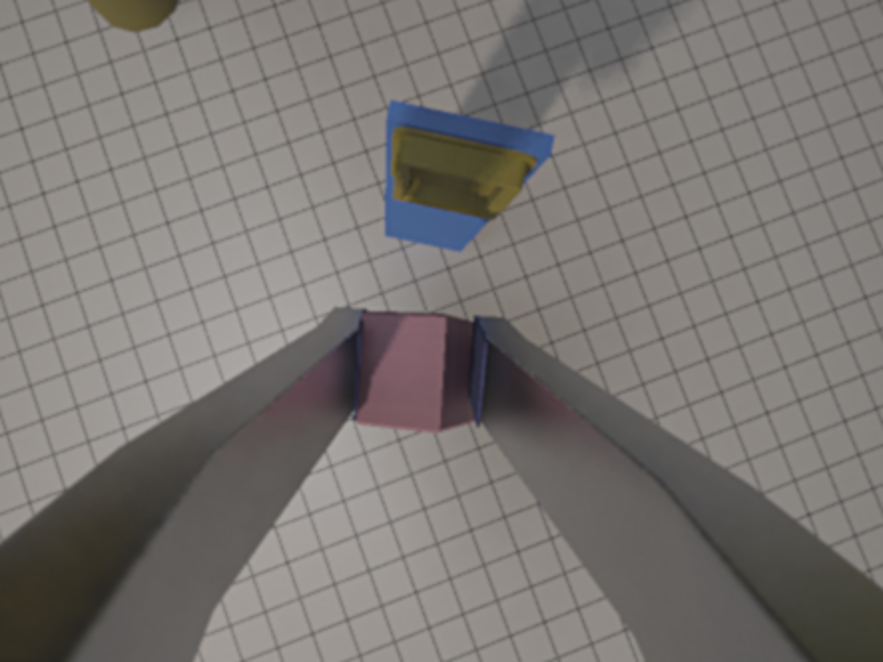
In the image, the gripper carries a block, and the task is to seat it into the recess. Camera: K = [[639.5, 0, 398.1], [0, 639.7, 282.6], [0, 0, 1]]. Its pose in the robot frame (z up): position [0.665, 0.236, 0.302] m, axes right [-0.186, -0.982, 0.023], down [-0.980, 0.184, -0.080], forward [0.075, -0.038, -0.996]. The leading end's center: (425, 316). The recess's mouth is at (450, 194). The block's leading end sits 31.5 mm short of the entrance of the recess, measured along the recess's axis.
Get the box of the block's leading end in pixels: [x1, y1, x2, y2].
[366, 310, 477, 322]
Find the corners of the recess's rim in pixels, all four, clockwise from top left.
(409, 168), (506, 189), (483, 216), (404, 199)
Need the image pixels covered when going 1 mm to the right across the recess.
3.9
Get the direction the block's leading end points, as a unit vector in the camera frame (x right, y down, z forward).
[0.06, -0.99, 0.11]
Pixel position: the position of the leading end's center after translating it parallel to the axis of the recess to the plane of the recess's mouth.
(450, 198)
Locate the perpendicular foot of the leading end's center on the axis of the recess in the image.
(425, 315)
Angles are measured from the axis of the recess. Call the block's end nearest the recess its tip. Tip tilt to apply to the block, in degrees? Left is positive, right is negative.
-8°
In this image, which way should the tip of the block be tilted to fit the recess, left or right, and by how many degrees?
Right, 8 degrees
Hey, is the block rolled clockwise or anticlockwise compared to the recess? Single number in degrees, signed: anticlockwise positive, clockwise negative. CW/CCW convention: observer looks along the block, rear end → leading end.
+23
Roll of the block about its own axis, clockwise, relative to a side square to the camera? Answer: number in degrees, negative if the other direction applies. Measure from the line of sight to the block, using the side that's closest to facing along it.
-19
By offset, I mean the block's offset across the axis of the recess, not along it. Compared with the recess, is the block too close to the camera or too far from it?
Too far
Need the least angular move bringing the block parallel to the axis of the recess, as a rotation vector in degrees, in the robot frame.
[-1, -1, -8]
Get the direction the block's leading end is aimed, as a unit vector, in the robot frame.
[0.97, -0.25, -0.03]
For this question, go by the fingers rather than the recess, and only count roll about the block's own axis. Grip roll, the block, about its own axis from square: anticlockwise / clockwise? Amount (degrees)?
anticlockwise, 22°
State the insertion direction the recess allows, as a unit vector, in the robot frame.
[0.92, -0.39, 0.00]
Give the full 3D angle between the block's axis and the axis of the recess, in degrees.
9°
